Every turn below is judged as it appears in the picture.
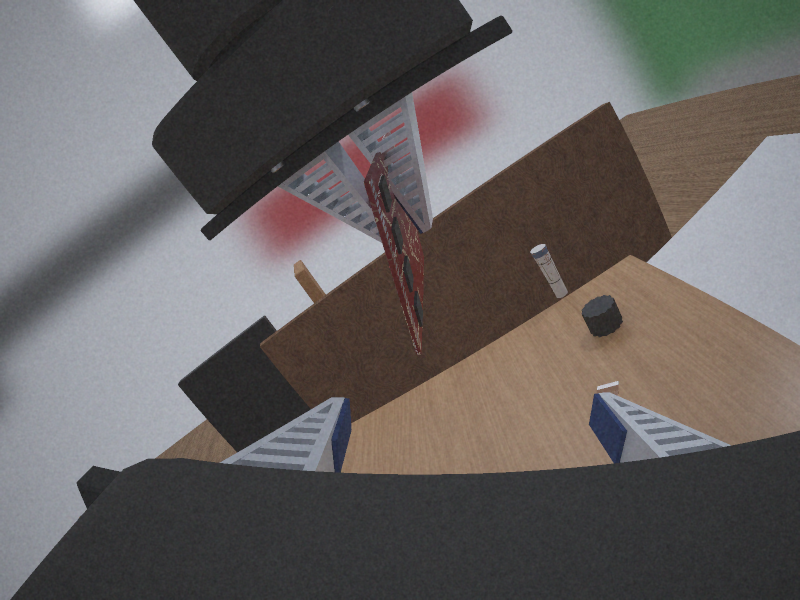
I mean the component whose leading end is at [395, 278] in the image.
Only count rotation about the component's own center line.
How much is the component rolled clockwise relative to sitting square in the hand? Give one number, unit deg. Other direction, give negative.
20
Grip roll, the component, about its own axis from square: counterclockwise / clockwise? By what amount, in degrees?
clockwise, 20 degrees
